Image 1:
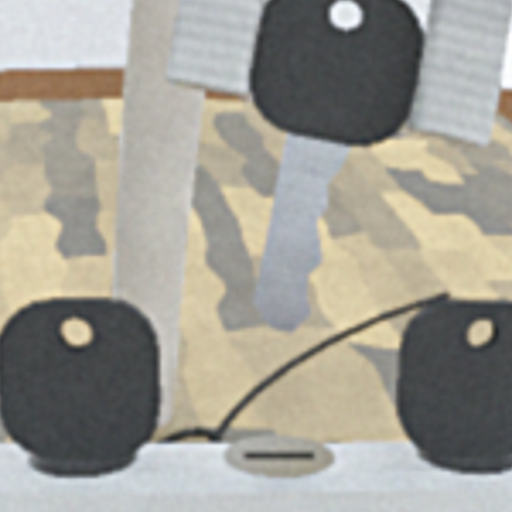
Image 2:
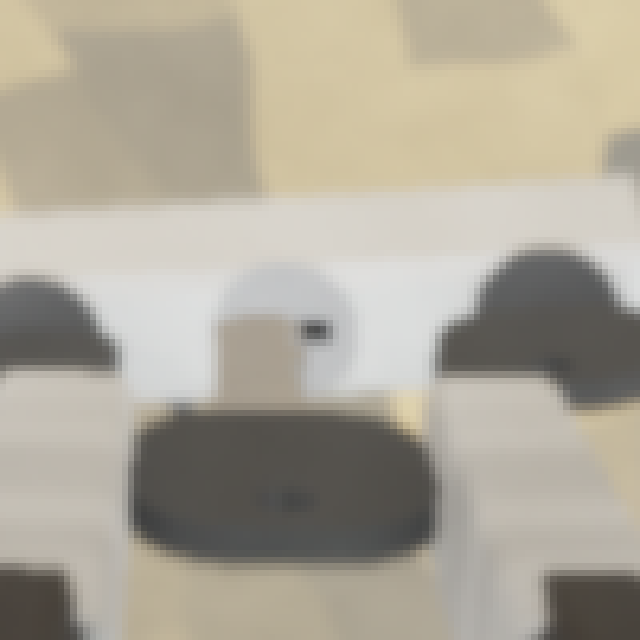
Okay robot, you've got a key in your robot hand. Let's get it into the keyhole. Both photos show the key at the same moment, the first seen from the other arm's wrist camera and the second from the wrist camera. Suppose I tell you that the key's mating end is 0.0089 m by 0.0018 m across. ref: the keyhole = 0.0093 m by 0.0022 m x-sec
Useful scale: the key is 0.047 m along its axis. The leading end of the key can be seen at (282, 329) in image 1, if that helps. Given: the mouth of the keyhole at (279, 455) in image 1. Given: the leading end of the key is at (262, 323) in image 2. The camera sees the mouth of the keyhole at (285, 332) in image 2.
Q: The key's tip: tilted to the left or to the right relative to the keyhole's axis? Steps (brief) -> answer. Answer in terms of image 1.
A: Tip at (282, 329)
30 mm back along its center line: (327, 108)
If it were straight, that would be at (284, 103)
The difference has a component of 42.7 px to the right
At about 7.81 px/mm, that's 42.7 / 7.81 = 5.5 mm
Its rear end leans asin(5.5 / 30) = 11° that way, so its tip points to the left
Answer: Left

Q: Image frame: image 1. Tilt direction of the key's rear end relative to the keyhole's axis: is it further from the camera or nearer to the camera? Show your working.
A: If it were straight, the key would be seen about 76° from end-on
It's seen about 78° from end-on
Its rear end leans 78 - 76 = 2° further from the camera, so its tip points nearer to the camera
Answer: Further

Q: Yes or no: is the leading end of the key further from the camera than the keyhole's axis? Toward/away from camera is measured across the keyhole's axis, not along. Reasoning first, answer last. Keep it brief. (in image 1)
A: Image 1: tip at (282, 329), keyhole at (279, 455)
Image 2: tip at (262, 323), keyhole at (285, 332)
Let g be the gap along the axis, d the offset away from image 1's camera, and s the offset to the right in image 1
s ≈ 0.0 mm
In image 1 it looks 16.8 mm out along the axis: 0.93 g + 0.38 d = 16.8
In image 2 it looks 0.0 mm out along the axis: 0.36 g - 0.87 d - 0.32 s = 0.0
Solving: g = 15.5 mm, d = 6.4 mm
Answer: Yes

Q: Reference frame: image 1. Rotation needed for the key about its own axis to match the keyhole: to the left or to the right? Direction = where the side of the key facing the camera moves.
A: Right

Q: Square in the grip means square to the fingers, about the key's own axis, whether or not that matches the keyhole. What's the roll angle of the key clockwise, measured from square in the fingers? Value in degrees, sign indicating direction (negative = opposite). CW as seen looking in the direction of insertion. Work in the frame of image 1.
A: 0
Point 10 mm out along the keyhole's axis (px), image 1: (281, 383)
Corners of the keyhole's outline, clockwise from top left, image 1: (243, 452), (313, 452), (315, 458), (244, 459)
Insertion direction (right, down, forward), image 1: [0.00, 0.94, 0.33]
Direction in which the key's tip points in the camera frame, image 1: [-0.18, 0.93, 0.32]
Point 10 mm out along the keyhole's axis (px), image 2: (271, 368)
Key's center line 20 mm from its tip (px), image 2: (271, 400)
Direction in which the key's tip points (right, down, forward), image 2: [0.04, -0.19, 0.98]
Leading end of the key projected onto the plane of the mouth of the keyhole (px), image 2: (284, 271)
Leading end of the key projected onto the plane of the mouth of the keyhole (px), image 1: (279, 438)

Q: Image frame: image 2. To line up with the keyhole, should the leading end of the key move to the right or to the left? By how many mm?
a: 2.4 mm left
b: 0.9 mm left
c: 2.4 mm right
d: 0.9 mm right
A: c

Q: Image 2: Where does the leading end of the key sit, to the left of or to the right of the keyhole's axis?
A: Left
